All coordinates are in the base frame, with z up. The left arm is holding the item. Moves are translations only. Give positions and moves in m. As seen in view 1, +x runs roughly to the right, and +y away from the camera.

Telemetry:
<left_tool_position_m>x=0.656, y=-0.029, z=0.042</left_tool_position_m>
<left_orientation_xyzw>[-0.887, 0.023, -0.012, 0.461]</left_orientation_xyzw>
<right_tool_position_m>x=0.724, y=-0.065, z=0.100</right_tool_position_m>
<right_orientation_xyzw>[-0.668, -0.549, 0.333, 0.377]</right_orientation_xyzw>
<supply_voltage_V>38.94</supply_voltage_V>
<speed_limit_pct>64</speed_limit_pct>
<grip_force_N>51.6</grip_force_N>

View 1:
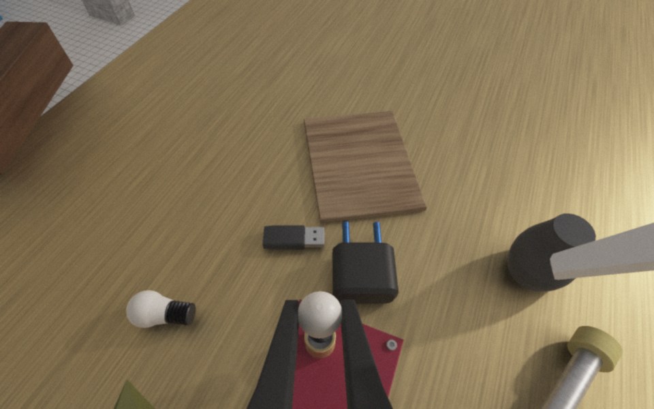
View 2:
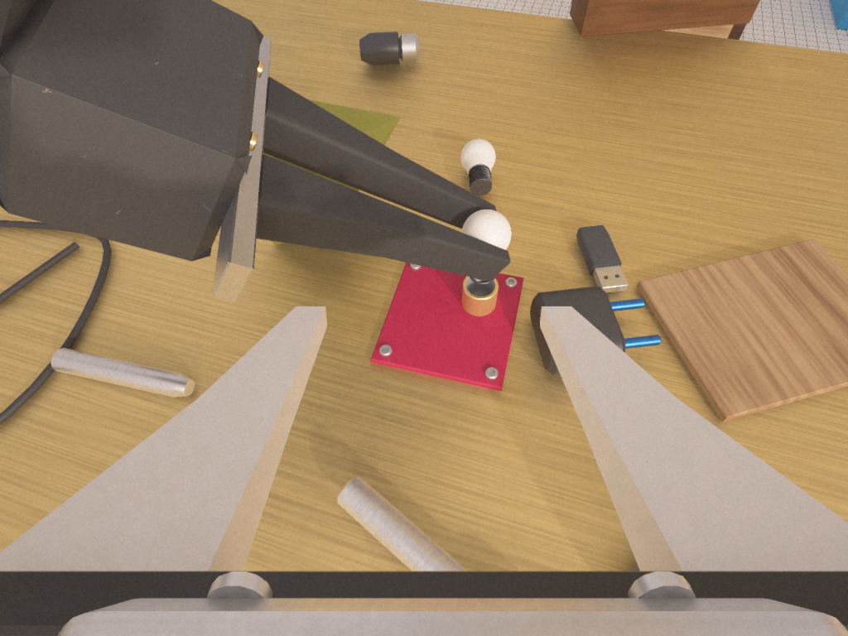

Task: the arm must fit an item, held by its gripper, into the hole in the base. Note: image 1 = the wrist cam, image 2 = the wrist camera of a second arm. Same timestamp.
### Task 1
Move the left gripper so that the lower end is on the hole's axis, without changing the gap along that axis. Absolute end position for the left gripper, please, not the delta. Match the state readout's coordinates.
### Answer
x=0.656, y=-0.029, z=0.042
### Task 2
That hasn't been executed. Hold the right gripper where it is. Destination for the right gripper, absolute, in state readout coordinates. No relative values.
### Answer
x=0.724, y=-0.065, z=0.100
